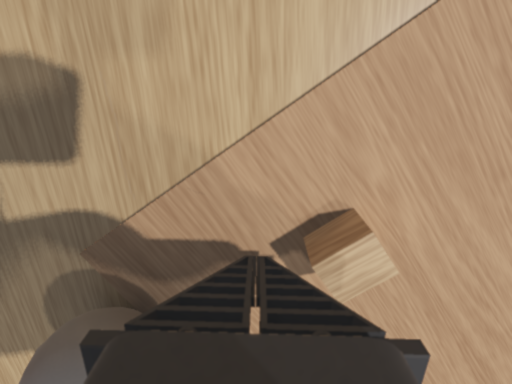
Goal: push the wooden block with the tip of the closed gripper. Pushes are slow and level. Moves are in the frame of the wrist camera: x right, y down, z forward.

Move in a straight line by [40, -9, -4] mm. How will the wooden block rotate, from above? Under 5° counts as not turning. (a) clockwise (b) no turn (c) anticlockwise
a

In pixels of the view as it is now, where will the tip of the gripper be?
[349, 241]
